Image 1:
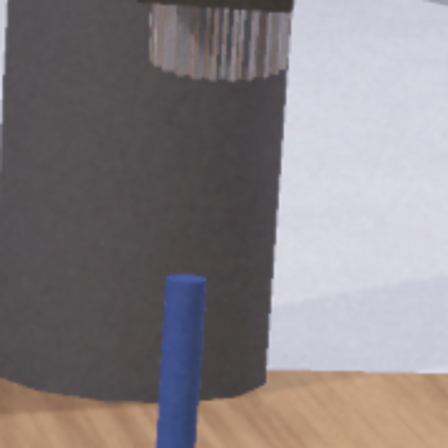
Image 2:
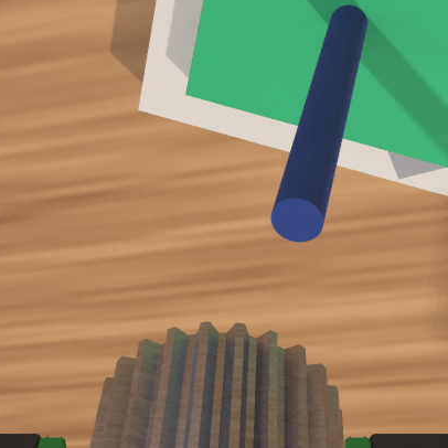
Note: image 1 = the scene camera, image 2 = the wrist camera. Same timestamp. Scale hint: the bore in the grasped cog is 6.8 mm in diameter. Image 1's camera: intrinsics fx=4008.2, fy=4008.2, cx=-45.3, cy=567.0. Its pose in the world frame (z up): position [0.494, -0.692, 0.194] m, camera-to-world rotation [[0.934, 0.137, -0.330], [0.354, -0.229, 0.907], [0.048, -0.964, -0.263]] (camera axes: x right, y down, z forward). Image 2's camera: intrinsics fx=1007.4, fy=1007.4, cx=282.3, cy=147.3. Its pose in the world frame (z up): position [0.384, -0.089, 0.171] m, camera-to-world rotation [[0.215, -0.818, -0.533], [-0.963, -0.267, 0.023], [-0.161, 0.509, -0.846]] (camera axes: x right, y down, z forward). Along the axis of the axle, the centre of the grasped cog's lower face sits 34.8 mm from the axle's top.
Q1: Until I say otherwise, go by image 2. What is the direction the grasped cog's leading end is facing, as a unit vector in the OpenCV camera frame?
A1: [0.00, -0.51, 0.86]
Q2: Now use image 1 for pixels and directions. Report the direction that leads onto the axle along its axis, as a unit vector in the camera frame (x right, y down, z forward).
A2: [-0.05, 0.96, 0.26]
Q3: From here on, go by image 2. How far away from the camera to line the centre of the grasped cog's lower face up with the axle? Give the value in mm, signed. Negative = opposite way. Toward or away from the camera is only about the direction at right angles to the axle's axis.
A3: +2
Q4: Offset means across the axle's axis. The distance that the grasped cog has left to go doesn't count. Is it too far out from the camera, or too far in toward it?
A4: Too far in toward the camera, 2 mm.
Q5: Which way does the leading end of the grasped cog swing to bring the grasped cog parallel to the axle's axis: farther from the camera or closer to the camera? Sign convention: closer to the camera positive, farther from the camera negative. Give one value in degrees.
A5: +2
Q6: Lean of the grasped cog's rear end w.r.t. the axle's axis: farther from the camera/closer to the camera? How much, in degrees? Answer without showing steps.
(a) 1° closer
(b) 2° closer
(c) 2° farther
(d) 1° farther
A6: b
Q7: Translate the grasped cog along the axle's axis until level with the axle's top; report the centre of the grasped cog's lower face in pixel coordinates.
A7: (282, 201)
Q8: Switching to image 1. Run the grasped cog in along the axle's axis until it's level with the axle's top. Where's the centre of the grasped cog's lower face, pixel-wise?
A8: (203, 277)
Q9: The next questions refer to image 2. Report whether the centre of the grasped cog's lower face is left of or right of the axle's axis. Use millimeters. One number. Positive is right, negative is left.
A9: -2
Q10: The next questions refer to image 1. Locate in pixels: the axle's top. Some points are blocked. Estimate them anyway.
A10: (186, 278)
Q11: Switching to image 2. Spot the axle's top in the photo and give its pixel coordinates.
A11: (297, 220)
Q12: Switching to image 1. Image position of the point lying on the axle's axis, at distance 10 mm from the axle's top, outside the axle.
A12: (190, 216)
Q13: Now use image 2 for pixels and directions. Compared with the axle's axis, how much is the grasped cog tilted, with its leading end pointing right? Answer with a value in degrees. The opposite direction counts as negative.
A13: -9
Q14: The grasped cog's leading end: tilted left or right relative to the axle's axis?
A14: Left
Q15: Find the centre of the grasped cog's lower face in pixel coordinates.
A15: (220, 414)
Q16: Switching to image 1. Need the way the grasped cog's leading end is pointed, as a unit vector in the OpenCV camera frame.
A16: [-0.03, 0.91, 0.41]
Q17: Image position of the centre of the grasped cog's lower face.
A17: (218, 60)
